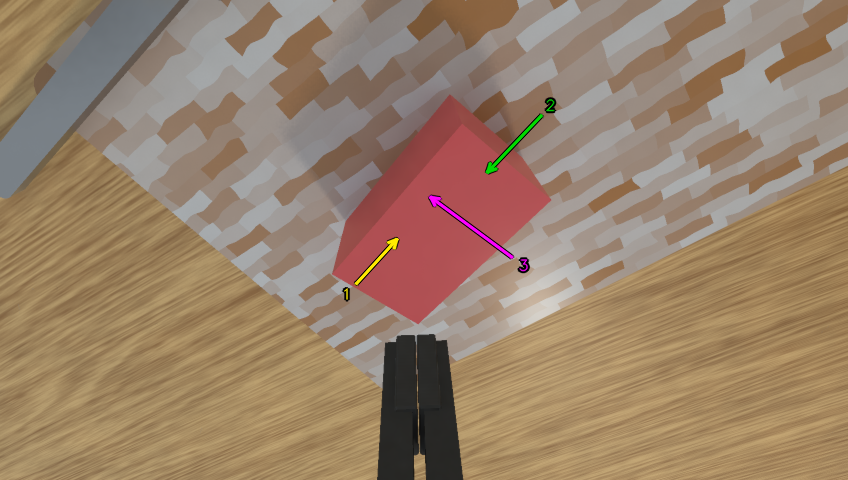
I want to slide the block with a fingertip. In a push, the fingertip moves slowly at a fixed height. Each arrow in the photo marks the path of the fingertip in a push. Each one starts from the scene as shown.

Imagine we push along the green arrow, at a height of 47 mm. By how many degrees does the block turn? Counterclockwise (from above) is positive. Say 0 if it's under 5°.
0

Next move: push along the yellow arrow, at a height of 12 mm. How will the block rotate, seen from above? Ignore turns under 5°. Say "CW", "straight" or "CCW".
straight
